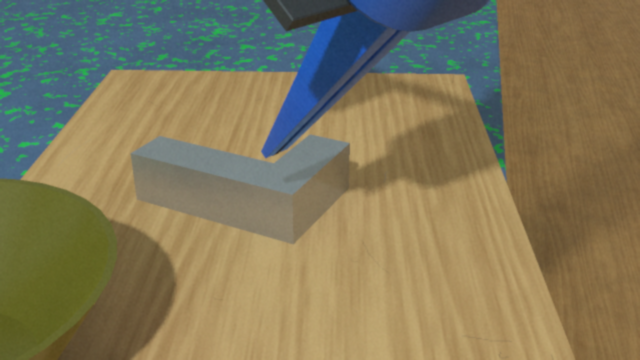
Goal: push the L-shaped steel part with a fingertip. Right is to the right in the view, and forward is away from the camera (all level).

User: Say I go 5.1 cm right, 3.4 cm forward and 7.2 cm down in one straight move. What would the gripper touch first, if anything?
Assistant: The table
